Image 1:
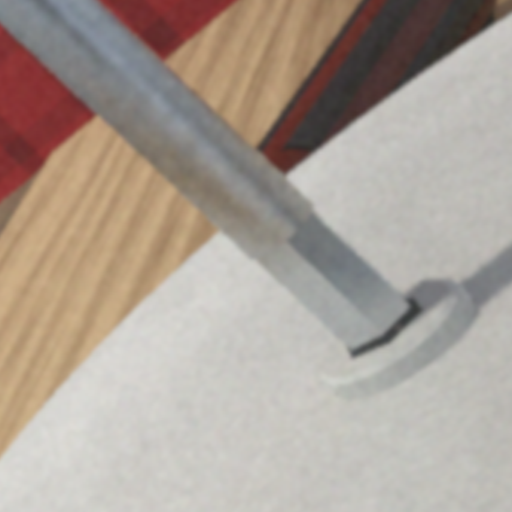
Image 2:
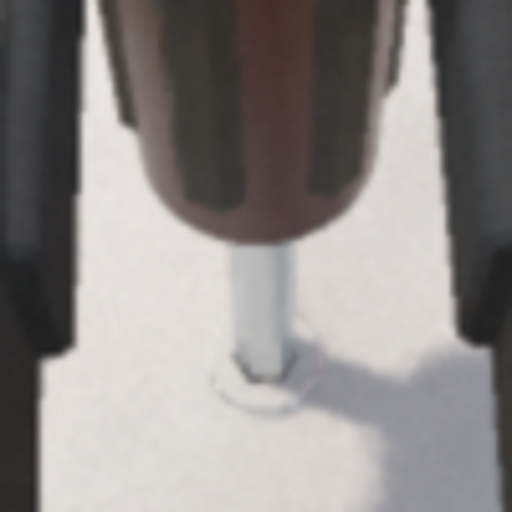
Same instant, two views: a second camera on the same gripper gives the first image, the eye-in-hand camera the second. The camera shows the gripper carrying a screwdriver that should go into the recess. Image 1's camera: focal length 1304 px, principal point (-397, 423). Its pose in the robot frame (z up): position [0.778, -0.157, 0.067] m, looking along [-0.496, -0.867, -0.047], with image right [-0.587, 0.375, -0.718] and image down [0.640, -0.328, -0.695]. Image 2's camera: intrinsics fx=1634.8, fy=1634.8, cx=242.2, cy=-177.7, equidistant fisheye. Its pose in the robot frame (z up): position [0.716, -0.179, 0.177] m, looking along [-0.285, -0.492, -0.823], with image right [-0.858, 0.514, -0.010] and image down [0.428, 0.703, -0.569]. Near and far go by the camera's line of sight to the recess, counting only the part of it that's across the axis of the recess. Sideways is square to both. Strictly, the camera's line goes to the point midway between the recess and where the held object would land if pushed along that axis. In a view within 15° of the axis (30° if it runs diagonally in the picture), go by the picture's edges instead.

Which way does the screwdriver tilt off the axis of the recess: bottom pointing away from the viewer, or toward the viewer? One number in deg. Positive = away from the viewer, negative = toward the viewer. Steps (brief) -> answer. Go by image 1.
If it were straight, the screwdriver would be seen about 69° from end-on
It's seen about 71° from end-on
Its top leans 71 - 69 = 2° away from the viewer, so its bottom points toward the viewer
Answer: -2

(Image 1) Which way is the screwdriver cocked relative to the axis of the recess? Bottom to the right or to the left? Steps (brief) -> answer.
Bottom at (380, 325)
30 mm back along its center line: (83, 44)
If it were straight, that would be at (94, 35)
The difference has a component of 13.6 px to the left
At about 15.18 px/mm, that's 13.6 / 15.18 = 0.9 mm
Its top leans asin(0.9 / 30) = 2° that way, so its bottom points to the right
Answer: right
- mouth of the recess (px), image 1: (382, 327)
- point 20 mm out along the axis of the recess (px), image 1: (193, 135)
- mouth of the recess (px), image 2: (265, 354)
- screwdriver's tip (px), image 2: (265, 353)
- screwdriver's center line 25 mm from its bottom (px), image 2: (262, 254)
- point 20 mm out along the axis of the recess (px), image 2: (265, 289)
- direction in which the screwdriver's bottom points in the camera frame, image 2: [0.02, 0.61, 0.79]
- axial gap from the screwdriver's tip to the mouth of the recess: 0.3 mm
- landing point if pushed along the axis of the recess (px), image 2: (264, 354)
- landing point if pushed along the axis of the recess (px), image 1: (382, 327)
